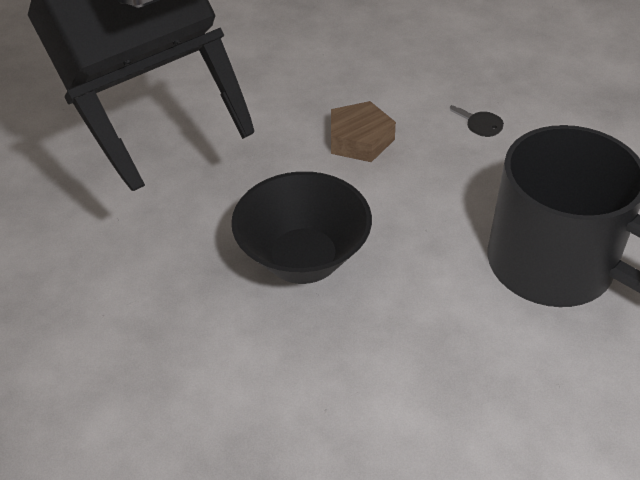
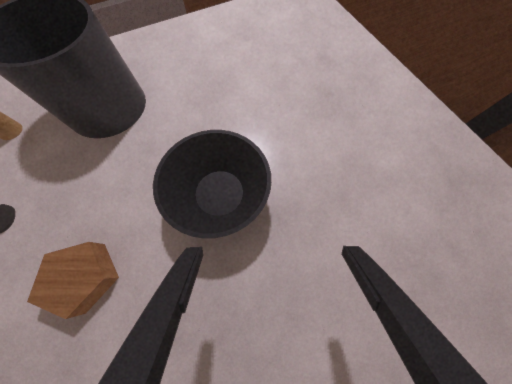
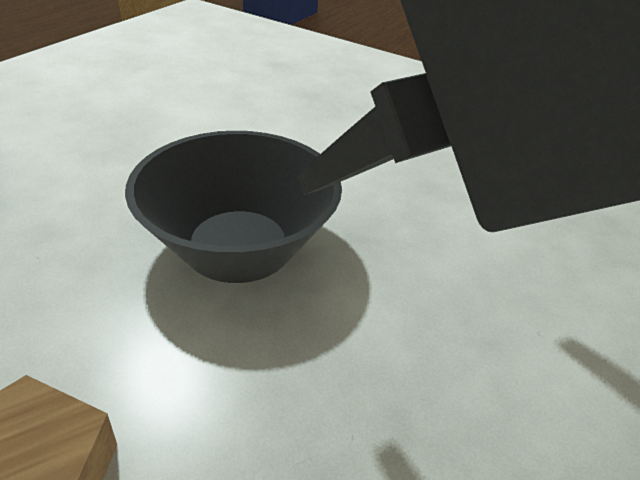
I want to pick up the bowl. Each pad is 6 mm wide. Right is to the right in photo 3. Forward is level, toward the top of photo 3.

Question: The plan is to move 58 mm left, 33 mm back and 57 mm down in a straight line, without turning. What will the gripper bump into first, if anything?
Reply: Nothing
